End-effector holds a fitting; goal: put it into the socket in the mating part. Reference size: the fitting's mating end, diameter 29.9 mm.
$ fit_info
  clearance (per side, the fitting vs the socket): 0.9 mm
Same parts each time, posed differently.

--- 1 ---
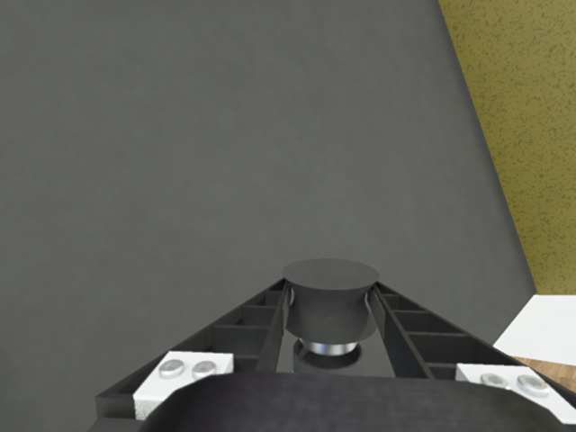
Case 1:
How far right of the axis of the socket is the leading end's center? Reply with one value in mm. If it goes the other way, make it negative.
0.0
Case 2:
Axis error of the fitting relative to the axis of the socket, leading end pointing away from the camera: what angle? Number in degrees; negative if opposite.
0
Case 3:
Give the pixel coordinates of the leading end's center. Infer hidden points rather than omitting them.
[328, 339]

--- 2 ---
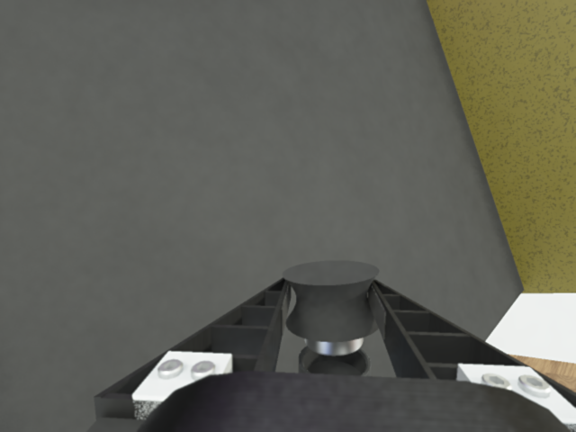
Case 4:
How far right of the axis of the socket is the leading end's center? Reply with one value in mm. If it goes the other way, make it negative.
-0.4
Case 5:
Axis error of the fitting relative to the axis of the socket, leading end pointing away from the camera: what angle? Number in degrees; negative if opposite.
-3
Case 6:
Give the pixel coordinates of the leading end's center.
[333, 341]

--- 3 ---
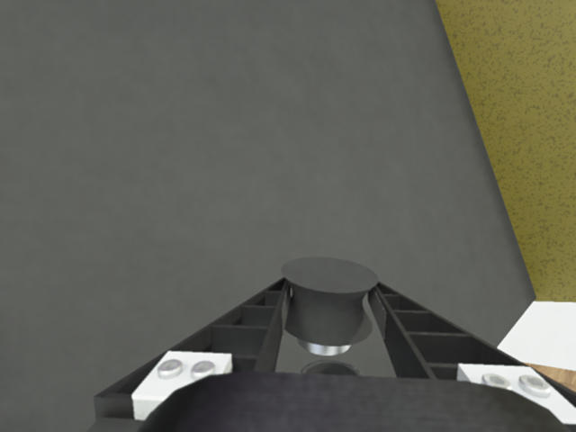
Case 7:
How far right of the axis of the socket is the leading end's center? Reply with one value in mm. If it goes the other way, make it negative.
-4.9
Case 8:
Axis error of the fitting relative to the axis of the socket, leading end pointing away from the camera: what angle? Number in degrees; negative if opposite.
2
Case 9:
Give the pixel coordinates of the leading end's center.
[323, 338]

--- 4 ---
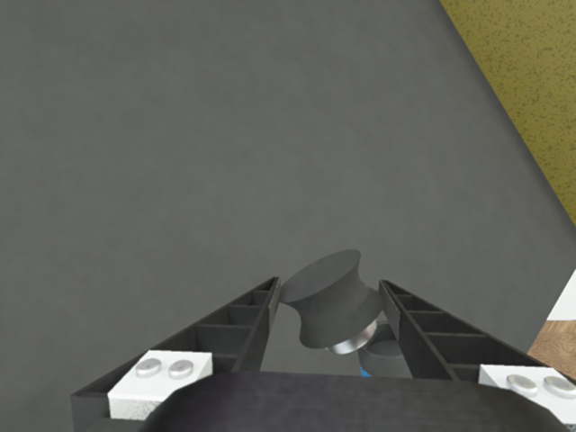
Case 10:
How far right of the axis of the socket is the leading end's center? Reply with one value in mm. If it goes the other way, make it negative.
-19.6
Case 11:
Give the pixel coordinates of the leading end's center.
[350, 334]
